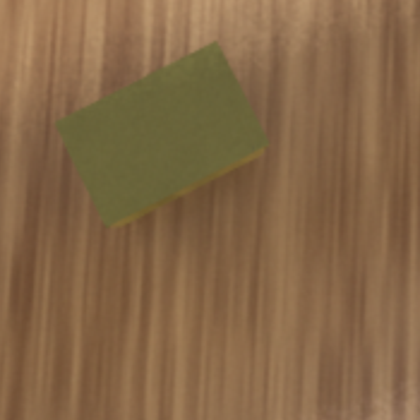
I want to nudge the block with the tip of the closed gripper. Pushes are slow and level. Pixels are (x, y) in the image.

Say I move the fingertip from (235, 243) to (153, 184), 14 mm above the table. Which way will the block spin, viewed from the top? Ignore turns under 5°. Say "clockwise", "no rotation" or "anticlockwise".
clockwise
